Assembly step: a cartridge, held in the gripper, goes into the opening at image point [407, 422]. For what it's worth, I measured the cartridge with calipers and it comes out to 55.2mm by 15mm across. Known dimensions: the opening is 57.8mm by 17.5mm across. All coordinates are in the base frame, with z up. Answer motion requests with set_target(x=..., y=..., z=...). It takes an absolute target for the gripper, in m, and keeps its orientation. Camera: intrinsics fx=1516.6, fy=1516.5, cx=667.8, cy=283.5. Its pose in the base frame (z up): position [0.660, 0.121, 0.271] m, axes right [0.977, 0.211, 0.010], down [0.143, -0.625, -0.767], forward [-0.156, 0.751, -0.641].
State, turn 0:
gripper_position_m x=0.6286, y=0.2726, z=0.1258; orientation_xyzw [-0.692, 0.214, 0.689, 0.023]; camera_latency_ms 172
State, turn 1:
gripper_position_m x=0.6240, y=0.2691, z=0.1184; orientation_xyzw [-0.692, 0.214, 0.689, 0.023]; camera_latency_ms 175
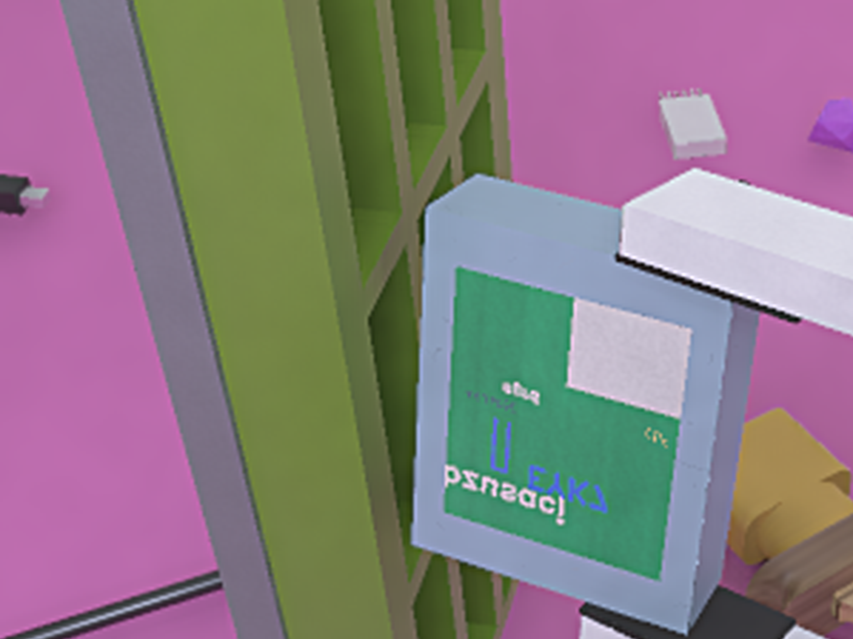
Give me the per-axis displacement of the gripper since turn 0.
x=-0.0046, y=-0.0035, z=-0.0074
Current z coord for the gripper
0.1184
